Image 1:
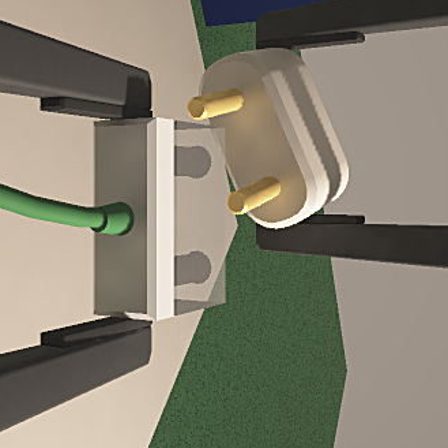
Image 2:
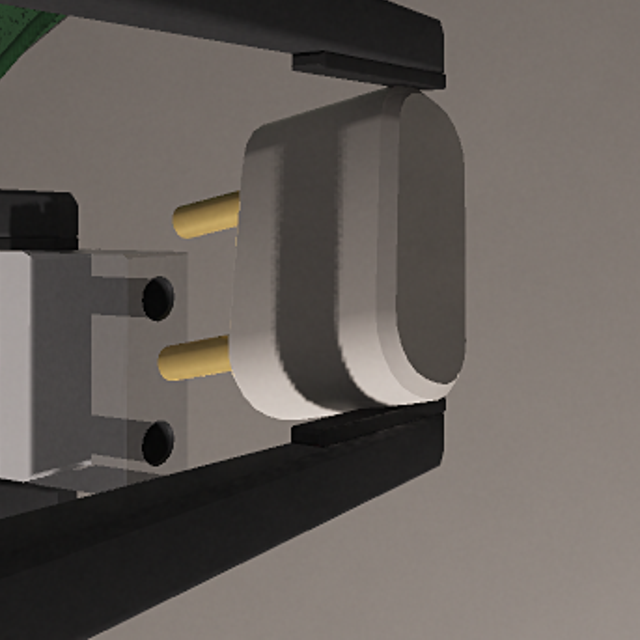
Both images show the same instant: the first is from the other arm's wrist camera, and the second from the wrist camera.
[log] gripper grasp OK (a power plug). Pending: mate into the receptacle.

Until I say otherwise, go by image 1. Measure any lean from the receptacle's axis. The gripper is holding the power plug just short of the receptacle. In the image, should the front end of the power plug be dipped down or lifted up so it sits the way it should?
up

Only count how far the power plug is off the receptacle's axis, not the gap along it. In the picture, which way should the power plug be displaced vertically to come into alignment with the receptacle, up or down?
Down

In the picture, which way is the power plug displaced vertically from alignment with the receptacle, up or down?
Up

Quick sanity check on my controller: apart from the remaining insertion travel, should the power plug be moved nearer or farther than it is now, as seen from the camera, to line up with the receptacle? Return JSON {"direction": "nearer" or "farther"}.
{"direction": "farther"}

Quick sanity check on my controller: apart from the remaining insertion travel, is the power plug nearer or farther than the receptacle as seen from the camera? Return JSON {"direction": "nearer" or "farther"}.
{"direction": "nearer"}

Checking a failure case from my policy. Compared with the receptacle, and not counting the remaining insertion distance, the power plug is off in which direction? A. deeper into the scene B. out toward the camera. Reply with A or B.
B
